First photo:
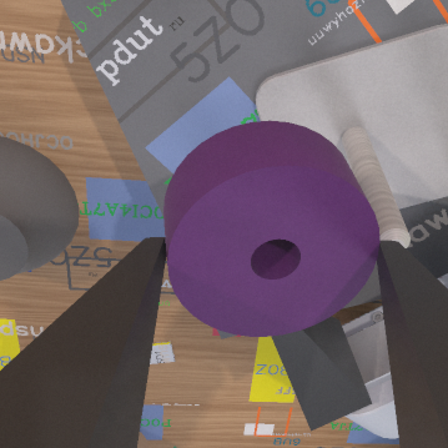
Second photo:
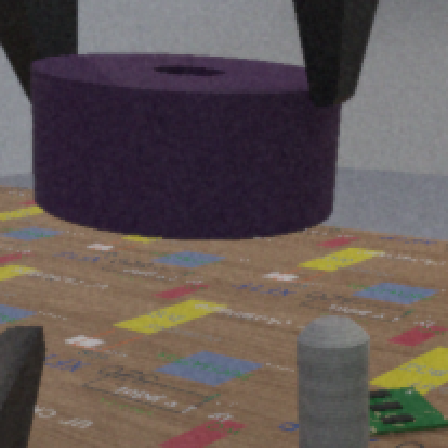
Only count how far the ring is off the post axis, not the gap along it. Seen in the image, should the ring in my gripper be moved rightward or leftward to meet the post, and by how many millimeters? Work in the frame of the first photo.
Rightward, 29.3 mm

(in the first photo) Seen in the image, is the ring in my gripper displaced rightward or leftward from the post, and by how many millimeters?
Leftward, 29.3 mm

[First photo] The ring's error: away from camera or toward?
Toward the camera.

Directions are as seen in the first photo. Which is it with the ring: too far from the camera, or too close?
Too close to the camera, 28.1 mm.

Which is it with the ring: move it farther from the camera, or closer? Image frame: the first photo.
Move it farther from the camera, 28.1 mm.

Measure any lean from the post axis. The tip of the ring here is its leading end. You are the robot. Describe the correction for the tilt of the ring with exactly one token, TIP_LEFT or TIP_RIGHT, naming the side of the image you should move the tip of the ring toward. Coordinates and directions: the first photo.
TIP_RIGHT
